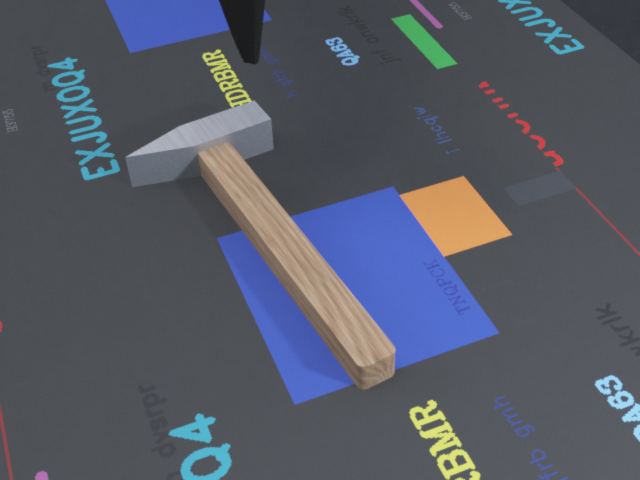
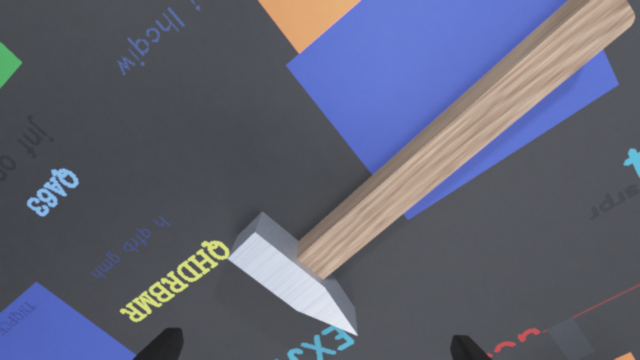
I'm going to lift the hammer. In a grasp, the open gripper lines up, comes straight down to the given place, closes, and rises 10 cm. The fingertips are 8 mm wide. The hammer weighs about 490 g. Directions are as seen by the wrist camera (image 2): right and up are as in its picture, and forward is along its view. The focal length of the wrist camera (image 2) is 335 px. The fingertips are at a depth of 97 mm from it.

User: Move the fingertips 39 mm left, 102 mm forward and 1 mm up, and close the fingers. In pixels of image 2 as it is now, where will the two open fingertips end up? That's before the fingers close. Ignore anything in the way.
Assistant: [187, 254] and [318, 258]

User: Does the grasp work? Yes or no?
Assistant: No
